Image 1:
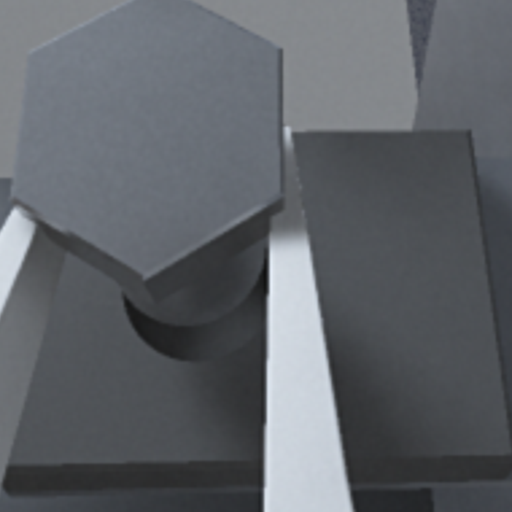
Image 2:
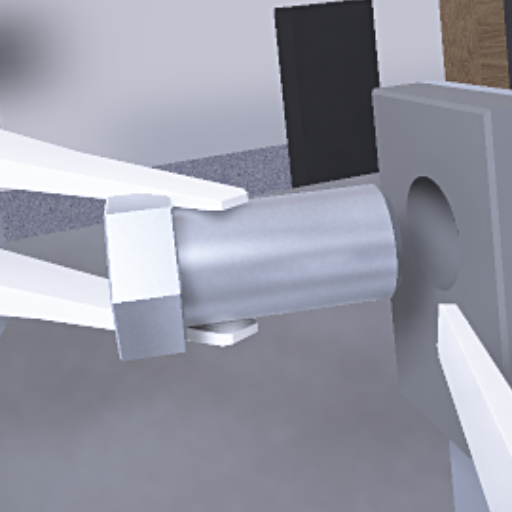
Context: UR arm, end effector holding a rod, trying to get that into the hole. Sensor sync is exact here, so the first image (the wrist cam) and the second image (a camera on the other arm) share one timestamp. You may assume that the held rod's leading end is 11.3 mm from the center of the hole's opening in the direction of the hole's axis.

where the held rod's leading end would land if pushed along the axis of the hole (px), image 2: x=434, y=230
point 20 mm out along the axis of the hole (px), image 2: x=349, y=248
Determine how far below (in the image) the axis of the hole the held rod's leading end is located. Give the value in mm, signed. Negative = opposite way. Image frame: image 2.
-0.4
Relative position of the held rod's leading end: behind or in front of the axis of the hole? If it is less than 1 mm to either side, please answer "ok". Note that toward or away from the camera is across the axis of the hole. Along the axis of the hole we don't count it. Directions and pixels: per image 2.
in front
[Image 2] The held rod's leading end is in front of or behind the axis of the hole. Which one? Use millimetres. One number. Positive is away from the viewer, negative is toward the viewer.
-1.9
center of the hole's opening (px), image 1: x=199, y=280
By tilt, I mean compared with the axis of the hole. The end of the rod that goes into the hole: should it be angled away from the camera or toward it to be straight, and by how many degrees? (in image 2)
Away from the camera, 7°
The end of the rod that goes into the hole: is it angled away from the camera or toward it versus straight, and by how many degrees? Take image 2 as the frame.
Toward the camera, 7°
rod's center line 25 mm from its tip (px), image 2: x=277, y=254
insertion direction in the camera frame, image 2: [0.95, -0.13, 0.27]
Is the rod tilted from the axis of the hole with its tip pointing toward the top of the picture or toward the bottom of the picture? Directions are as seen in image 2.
down
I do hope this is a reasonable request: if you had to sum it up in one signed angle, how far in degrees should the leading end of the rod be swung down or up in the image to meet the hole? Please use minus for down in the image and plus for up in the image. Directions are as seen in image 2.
+3°
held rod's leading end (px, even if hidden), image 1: x=190, y=245
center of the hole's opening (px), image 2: x=431, y=232
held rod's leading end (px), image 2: x=388, y=239
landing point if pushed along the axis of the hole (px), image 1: x=193, y=271
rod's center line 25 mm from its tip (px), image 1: x=177, y=203
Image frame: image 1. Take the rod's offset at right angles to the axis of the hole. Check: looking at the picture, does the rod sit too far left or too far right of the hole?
Too far left
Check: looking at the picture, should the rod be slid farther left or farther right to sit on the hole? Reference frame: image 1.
Farther right
